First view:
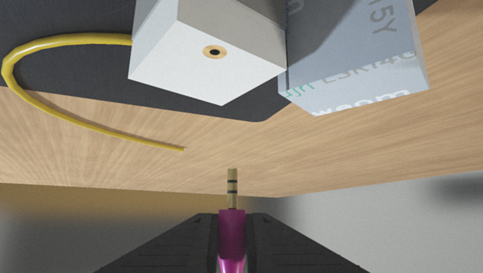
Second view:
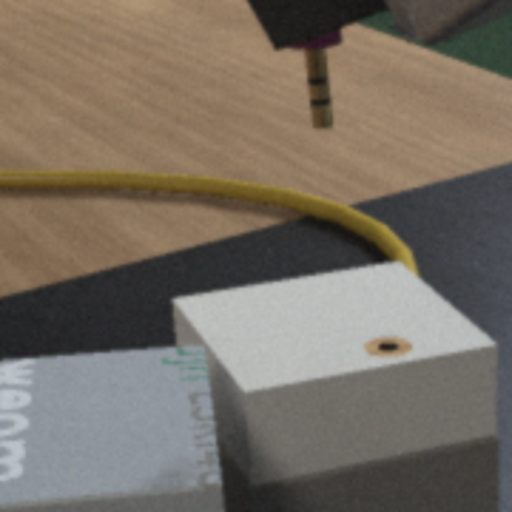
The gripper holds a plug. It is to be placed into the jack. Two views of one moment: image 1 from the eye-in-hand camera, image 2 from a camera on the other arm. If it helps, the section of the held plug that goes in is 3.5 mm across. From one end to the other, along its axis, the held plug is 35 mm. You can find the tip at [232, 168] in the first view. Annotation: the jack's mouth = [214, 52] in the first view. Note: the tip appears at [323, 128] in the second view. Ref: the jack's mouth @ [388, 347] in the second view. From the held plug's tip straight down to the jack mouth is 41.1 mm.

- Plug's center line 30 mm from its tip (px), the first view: [231, 260]
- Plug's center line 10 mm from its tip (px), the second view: [317, 68]
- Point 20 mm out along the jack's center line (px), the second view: [385, 243]
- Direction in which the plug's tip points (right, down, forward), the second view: [0.07, 0.88, 0.46]
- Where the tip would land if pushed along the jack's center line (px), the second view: [333, 352]
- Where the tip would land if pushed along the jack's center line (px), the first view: [233, 63]

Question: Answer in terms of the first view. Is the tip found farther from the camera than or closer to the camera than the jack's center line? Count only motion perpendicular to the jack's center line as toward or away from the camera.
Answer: Farther

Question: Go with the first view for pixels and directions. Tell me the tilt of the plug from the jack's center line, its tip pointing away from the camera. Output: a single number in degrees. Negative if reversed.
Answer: -4

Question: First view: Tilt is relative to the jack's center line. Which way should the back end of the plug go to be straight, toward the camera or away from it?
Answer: Toward the camera, by 4°.
